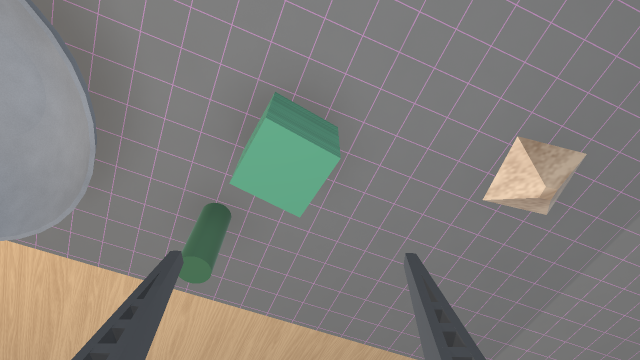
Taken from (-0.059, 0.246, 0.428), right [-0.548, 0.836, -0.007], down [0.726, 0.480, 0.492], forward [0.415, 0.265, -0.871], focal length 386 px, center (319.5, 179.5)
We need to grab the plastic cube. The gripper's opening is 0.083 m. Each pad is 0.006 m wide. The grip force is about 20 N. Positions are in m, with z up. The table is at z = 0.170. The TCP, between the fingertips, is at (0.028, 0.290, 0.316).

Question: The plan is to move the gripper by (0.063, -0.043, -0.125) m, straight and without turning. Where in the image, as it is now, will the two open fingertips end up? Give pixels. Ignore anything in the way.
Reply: (144, 169) and (264, 170)

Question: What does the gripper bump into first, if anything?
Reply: The plastic cube

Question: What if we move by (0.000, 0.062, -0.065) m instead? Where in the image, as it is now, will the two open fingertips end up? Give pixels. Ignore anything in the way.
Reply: (321, 226) and (468, 228)

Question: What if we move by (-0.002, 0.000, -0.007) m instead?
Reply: (190, 242) and (405, 244)
